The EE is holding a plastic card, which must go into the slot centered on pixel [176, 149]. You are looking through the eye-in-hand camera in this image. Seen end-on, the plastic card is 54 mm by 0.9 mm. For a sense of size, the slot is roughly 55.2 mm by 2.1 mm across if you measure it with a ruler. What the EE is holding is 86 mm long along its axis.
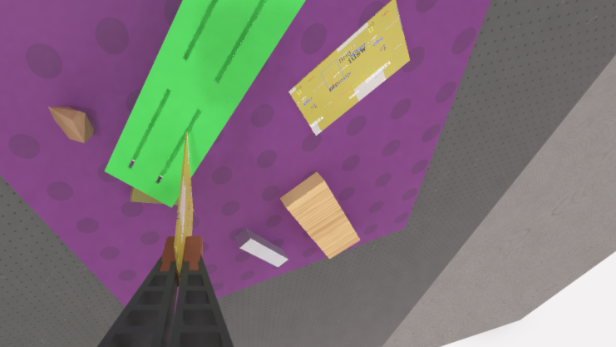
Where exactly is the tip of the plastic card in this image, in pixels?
(189, 174)
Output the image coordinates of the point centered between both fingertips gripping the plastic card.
(184, 243)
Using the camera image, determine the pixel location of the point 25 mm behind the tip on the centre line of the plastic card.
(188, 200)
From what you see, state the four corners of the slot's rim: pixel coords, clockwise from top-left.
(197, 109), (200, 111), (158, 184), (155, 182)
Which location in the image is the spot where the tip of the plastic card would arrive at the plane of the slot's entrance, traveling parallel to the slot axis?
(192, 164)
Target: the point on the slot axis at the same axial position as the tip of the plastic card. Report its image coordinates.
(173, 159)
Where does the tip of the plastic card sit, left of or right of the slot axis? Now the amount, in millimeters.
11.8 mm right
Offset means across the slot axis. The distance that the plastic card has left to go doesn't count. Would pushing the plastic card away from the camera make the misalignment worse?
Yes
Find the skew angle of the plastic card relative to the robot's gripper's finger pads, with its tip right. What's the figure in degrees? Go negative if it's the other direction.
0
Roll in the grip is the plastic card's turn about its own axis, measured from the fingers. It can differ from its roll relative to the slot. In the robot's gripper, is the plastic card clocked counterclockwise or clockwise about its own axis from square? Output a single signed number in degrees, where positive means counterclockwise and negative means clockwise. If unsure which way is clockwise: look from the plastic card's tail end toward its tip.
0
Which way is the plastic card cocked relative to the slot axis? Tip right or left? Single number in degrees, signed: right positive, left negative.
-6
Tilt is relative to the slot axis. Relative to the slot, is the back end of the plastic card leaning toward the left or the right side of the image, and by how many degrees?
Toward the right side, 6 degrees
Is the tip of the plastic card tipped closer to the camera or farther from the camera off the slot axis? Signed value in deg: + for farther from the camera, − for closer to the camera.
-7
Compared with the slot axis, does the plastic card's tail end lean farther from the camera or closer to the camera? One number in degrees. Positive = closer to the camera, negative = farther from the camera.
-7
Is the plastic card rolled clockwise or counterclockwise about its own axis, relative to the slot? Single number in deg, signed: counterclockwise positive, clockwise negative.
33
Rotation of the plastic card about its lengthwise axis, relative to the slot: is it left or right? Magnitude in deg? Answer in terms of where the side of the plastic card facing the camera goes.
33 degrees left
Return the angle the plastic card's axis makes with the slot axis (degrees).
9
